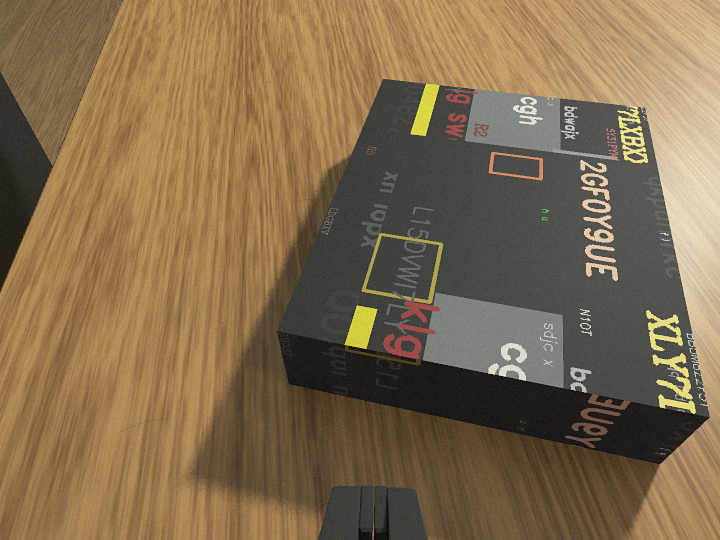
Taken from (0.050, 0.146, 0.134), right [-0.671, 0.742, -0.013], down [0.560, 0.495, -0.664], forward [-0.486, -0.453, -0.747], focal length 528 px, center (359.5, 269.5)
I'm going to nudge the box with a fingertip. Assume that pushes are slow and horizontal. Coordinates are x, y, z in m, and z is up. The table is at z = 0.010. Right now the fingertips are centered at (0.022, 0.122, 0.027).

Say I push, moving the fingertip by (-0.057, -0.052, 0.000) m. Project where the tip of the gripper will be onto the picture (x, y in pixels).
(368, 225)

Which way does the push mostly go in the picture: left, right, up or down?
up

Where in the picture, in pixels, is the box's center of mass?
(490, 228)

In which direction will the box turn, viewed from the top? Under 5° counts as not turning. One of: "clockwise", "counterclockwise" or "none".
clockwise

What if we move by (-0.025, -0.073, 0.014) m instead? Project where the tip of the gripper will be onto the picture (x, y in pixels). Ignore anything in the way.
(226, 213)

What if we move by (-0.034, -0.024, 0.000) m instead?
(391, 323)

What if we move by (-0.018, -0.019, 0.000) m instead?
(362, 380)
